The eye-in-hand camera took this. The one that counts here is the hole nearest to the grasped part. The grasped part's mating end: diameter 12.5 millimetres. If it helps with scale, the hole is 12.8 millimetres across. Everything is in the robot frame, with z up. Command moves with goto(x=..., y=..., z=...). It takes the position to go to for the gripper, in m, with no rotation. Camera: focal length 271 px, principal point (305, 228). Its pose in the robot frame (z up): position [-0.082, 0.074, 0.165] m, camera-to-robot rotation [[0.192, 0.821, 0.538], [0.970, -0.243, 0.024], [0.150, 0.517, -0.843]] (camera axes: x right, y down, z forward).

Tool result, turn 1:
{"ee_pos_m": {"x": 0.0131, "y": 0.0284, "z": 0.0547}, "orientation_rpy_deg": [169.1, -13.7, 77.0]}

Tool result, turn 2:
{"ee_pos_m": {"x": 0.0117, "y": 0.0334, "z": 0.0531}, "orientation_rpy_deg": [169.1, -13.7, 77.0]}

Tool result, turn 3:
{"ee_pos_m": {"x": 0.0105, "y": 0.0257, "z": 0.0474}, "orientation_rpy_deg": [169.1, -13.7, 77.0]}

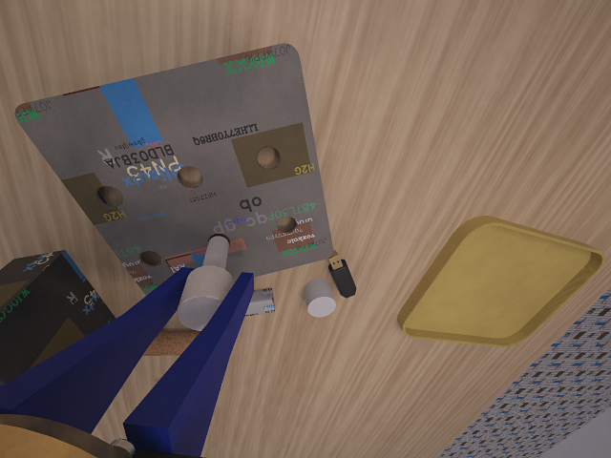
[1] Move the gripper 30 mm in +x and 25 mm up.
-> goto(x=0.0405, y=0.0257, z=0.0724)
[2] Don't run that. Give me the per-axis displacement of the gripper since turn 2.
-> {"x": -0.0012, "y": -0.0077, "z": -0.0057}
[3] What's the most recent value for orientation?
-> [169.1, -13.7, 77.0]
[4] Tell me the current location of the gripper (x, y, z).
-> {"x": 0.0105, "y": 0.0257, "z": 0.0474}
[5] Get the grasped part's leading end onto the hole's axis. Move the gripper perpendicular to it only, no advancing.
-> goto(x=0.0105, y=0.0257, z=0.0474)
